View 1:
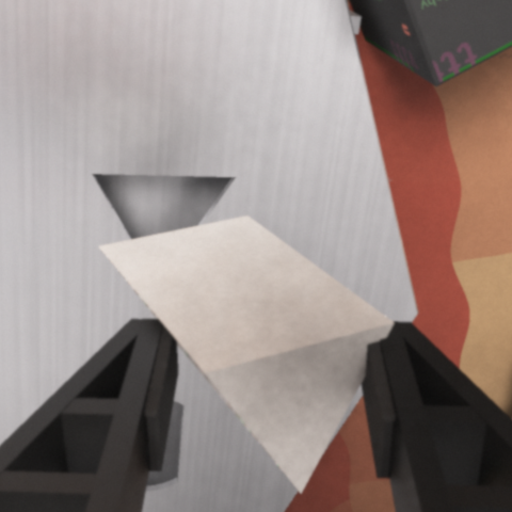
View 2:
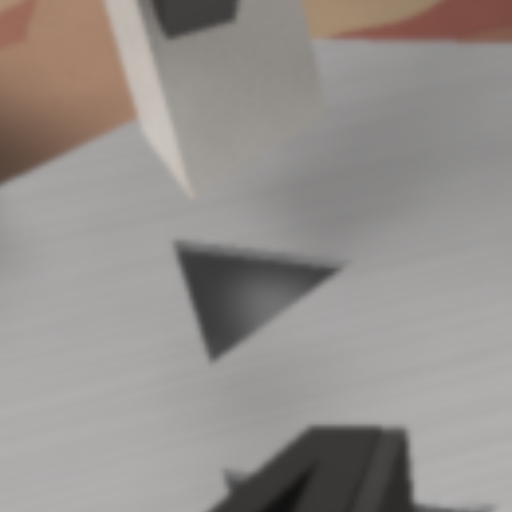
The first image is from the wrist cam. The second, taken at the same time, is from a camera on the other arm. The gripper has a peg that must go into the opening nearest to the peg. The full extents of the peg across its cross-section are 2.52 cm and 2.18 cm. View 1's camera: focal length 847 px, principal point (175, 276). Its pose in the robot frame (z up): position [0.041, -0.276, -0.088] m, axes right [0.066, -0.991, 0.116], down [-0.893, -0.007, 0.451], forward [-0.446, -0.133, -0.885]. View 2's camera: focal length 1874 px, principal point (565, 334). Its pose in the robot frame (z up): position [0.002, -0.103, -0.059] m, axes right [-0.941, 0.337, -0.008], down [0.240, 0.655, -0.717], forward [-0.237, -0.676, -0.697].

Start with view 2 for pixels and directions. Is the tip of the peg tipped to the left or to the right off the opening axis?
right

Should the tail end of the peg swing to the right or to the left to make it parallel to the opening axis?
right

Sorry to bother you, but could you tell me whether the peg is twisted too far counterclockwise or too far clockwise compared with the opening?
Counterclockwise

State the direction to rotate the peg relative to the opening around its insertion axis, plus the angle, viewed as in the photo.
clockwise, 6°

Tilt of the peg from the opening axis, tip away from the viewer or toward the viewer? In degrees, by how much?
15° toward

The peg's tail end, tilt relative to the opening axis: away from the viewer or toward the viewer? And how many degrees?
15° away
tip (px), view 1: (177, 272)
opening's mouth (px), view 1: (162, 214)
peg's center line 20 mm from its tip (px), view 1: (231, 327)
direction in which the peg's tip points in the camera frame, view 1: [-0.38, -0.39, 0.84]
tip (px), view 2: (221, 147)
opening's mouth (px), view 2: (245, 286)
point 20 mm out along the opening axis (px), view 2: (225, 172)
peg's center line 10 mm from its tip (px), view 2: (202, 75)
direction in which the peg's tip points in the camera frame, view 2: [0.15, 0.85, 0.51]
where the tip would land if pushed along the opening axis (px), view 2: (245, 286)
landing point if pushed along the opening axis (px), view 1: (162, 214)
